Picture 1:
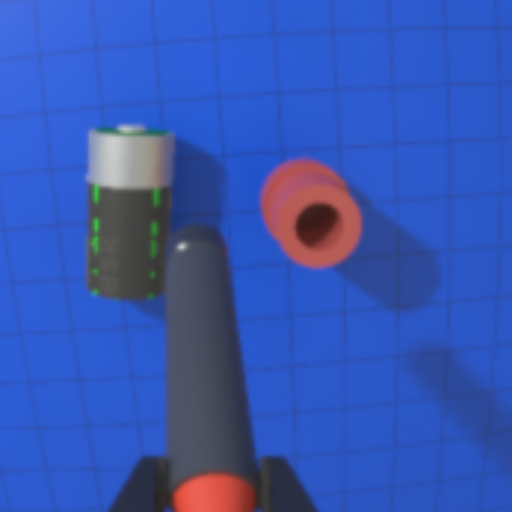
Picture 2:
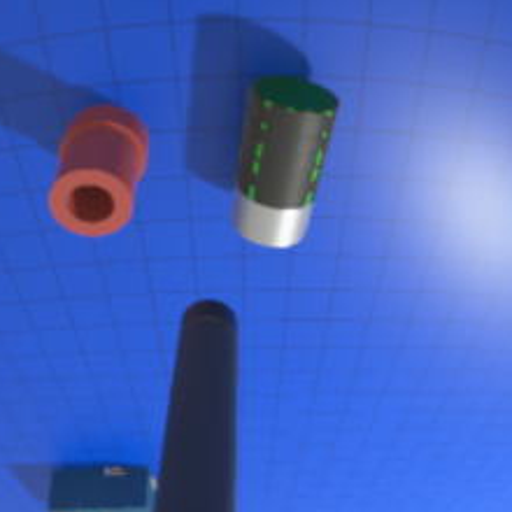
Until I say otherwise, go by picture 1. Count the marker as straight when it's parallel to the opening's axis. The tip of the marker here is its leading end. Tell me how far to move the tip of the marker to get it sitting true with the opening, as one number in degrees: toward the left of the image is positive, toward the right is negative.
-3°
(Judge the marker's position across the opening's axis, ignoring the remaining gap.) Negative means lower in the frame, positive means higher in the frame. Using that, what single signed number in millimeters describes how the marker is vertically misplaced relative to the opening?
+5 mm
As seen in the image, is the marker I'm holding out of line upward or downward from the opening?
upward
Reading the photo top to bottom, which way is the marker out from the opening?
Toward the top
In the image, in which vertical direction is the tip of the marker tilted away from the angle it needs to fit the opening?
Up
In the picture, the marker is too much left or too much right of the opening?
Too much left
